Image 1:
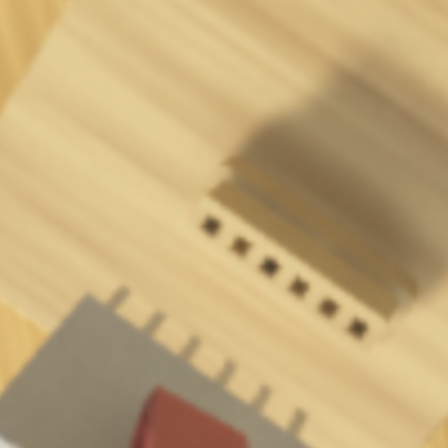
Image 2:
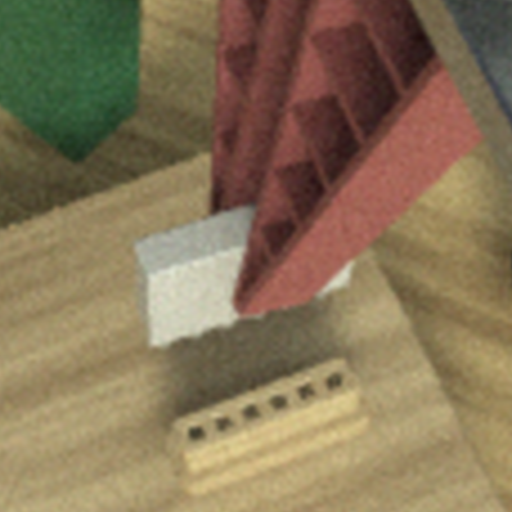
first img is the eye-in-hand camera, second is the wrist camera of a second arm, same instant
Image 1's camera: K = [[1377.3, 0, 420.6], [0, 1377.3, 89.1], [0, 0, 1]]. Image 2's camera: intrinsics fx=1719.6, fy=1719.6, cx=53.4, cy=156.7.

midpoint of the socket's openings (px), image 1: (284, 277)
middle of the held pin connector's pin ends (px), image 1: (212, 353)
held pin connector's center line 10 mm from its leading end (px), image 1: (185, 397)
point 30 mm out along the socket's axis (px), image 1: (225, 357)
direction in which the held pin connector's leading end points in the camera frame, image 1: [0.15, -0.31, 0.94]
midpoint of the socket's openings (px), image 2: (264, 405)
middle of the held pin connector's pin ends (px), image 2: (241, 318)
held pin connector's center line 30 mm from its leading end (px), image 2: (247, 240)
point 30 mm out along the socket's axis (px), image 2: (253, 330)
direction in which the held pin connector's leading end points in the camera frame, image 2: [0.07, 0.45, 0.89]
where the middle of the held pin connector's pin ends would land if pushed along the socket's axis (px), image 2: (254, 402)
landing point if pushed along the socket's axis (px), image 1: (281, 265)
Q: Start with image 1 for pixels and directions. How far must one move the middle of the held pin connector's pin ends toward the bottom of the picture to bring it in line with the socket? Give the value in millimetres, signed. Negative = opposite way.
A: 1.7
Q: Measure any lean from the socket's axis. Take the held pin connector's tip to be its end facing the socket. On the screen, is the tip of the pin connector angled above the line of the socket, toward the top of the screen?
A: Yes
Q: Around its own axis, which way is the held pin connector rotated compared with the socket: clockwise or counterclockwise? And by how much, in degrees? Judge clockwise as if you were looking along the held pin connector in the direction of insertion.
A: clockwise, 2 deg
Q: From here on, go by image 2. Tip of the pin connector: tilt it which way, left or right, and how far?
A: 5° to the right
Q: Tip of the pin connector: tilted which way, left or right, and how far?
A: 5° to the left
